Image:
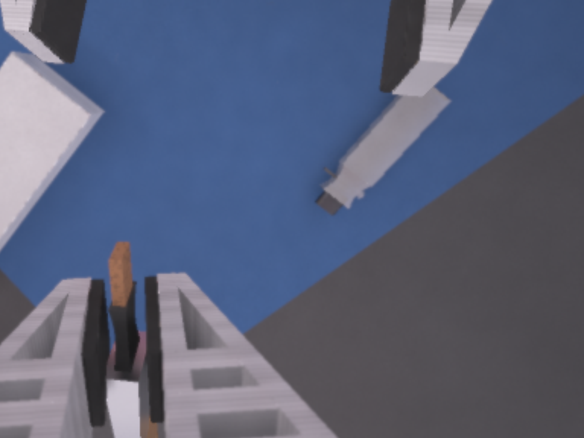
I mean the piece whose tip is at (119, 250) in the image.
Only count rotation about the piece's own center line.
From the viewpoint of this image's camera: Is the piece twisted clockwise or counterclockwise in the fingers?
clockwise

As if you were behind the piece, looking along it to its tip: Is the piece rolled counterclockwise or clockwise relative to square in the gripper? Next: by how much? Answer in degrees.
counterclockwise, 12°

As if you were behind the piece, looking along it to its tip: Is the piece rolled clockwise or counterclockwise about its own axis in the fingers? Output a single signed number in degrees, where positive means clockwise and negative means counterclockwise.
-12
